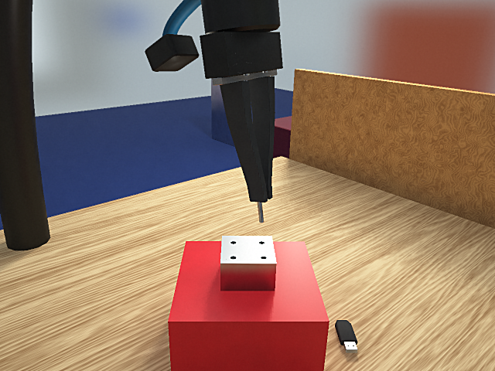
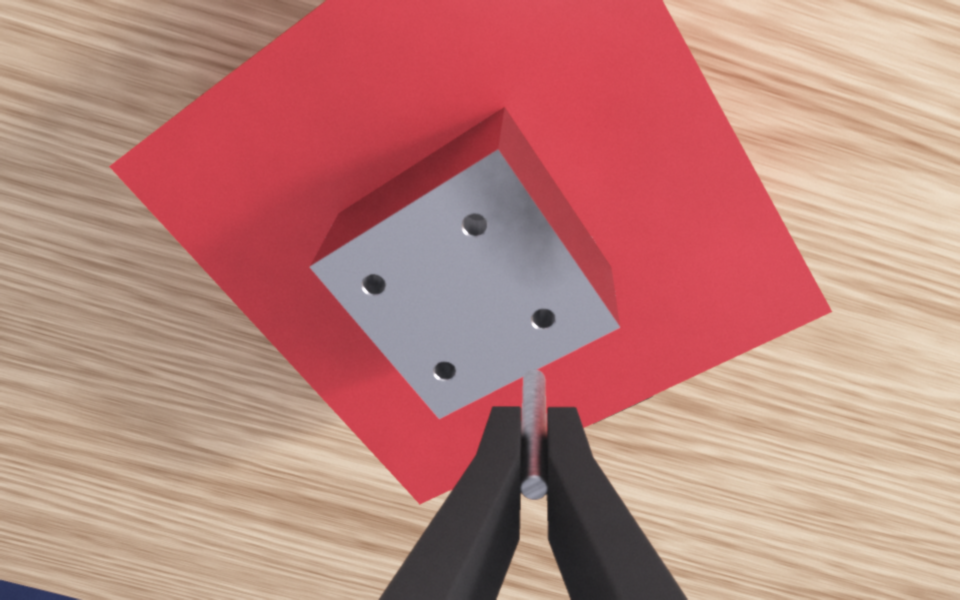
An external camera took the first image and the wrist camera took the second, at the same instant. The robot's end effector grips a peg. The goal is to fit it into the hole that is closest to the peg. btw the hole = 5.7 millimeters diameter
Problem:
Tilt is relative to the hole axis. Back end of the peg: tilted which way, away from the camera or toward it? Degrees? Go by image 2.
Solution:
Toward the camera, 9°
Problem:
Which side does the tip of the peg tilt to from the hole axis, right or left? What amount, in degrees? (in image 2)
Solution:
1° left
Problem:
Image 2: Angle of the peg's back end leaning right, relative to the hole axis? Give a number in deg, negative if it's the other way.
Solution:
1
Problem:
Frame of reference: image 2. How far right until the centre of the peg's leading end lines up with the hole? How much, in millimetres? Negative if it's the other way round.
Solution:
2
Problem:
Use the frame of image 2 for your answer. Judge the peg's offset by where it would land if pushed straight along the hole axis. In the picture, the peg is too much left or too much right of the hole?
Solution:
Too much left
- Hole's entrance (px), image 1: [261, 242]
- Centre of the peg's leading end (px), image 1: [261, 222]
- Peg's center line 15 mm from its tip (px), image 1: [260, 208]
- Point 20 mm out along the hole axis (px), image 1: [262, 226]
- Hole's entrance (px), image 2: [543, 319]
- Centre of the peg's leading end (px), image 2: [534, 379]
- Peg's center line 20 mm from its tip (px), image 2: [534, 423]
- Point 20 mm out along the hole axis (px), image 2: [543, 365]
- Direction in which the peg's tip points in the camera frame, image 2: [0.06, -0.35, 0.93]
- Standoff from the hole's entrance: 25 mm
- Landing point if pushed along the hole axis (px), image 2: [535, 319]
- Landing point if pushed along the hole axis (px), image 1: [260, 243]
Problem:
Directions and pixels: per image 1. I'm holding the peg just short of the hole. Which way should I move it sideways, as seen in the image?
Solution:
Right.
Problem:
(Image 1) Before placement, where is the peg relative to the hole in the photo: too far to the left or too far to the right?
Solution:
It's too far to the left.
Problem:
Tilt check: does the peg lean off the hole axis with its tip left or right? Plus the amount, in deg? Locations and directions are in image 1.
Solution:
8° right
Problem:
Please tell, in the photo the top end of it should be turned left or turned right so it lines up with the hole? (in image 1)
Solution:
right
